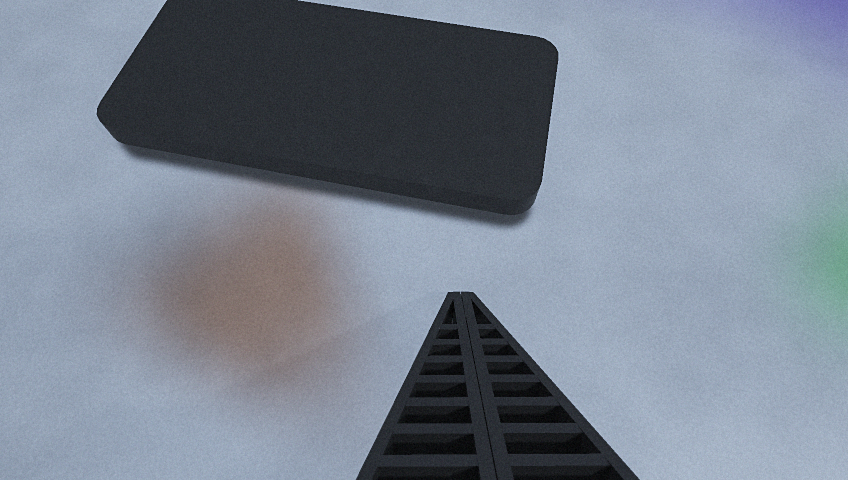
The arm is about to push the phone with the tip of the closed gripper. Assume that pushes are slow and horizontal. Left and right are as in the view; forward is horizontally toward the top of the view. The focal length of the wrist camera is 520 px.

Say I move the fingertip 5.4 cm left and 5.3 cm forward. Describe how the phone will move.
It slides, and turns clockwise by about 10° (seen from above).
